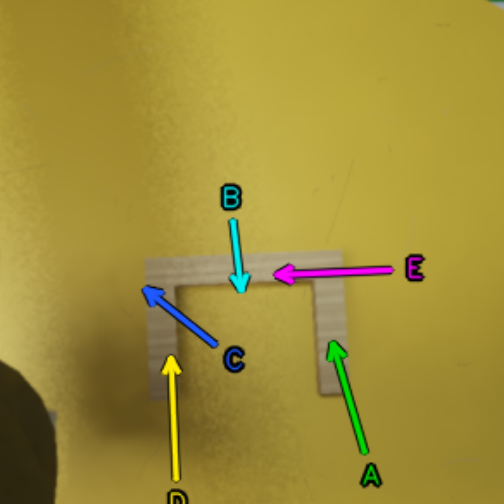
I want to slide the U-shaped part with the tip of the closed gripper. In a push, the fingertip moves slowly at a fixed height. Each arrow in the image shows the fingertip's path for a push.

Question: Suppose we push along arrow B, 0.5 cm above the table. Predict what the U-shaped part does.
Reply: It slides along with almost no turn.
